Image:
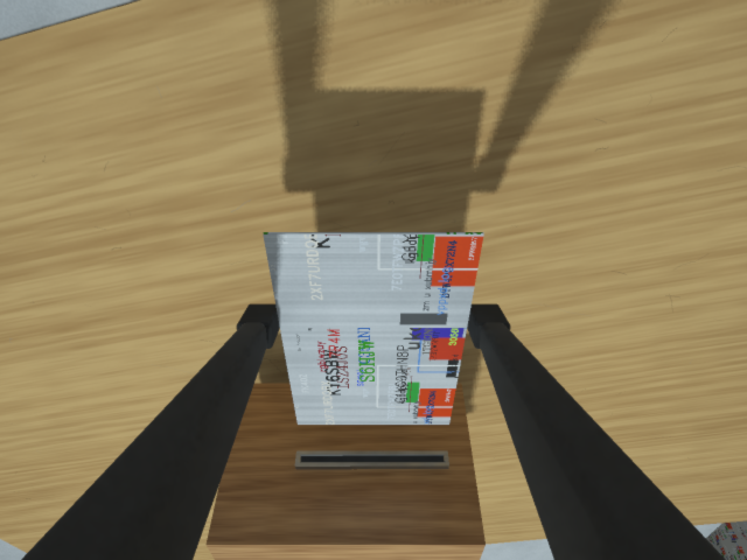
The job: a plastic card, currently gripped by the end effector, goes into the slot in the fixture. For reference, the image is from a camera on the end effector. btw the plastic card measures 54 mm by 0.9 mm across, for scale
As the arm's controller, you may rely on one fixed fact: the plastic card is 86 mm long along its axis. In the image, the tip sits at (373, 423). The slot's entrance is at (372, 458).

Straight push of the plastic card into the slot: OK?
Yes. It's lined up and straight, so guide it straight in.
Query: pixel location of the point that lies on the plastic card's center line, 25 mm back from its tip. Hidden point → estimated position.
(373, 381)
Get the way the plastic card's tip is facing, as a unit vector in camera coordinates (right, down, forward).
[0.00, 0.73, 0.68]
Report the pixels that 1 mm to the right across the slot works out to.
2.6
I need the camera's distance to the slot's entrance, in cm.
21.5 cm
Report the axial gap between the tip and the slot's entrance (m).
0.025
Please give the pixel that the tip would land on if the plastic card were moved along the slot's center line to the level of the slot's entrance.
(373, 458)
